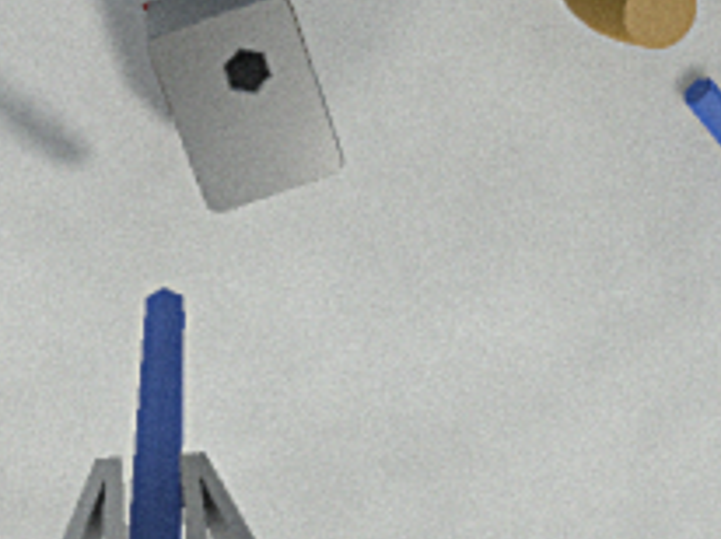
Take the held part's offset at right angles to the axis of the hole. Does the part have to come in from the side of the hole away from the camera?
Yes
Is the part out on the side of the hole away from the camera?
Yes
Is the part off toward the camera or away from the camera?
away from the camera
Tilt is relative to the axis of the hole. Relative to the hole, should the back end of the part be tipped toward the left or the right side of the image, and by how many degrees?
Toward the right side, 2.4 degrees
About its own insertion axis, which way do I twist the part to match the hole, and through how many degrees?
Counterclockwise, through 17.6 degrees.
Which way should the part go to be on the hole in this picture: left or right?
right
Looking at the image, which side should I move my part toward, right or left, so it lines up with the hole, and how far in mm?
Right, 20 mm
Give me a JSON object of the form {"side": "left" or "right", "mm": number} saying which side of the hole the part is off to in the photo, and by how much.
{"side": "left", "mm": 20}
